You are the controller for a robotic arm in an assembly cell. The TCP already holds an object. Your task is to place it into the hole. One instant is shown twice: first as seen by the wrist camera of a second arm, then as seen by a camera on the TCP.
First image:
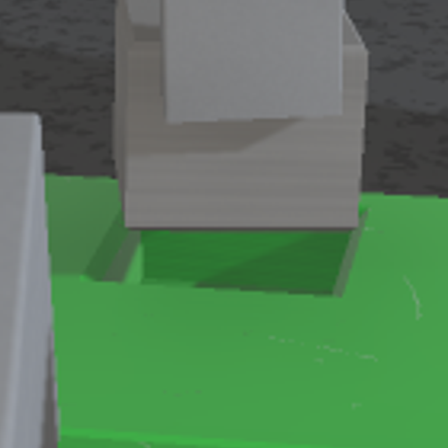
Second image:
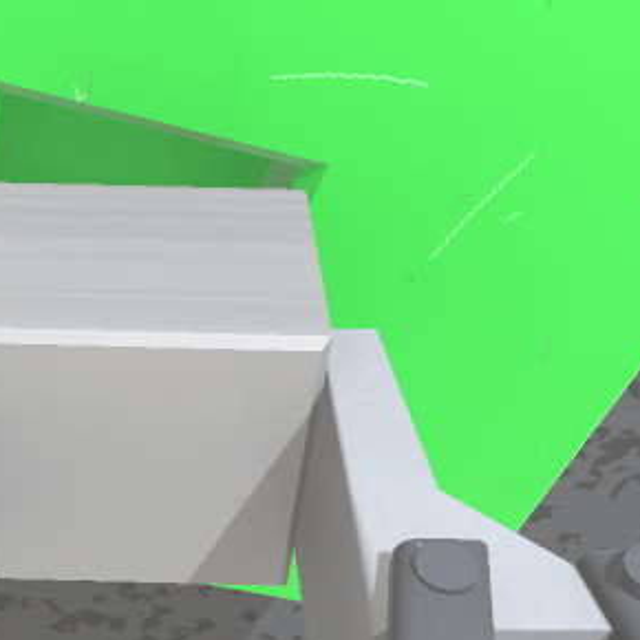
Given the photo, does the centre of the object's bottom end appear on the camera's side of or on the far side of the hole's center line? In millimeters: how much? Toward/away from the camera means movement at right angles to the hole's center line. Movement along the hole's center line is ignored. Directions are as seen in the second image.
0.4 mm to the far side

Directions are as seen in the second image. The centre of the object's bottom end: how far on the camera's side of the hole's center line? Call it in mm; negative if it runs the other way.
-0.4

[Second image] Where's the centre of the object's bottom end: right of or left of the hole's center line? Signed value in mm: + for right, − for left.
2.8

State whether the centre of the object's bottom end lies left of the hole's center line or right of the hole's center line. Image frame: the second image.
right

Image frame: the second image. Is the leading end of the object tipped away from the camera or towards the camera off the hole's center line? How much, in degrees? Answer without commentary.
2° away

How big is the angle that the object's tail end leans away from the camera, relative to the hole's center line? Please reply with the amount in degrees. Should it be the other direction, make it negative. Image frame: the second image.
-2

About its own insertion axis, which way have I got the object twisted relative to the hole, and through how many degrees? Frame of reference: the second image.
Counterclockwise, through 14 degrees.

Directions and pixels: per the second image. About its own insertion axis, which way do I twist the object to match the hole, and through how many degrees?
Clockwise, through 14 degrees.
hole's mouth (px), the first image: (230, 241)
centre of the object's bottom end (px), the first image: (230, 196)
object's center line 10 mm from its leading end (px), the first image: (233, 126)
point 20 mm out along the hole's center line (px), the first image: (231, 105)
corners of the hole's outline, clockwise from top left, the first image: (141, 197), (355, 209), (329, 290), (96, 275)
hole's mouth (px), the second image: (113, 266)
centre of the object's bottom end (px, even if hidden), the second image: (139, 312)
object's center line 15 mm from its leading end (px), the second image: (139, 402)
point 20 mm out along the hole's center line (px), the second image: (113, 384)
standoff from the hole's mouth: 7.8 mm
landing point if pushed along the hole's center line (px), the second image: (138, 269)
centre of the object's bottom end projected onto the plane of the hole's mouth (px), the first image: (230, 248)

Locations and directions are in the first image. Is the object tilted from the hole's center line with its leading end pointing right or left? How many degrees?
2° left

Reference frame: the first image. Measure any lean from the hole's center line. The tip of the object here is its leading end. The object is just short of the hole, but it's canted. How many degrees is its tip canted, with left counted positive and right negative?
+2°
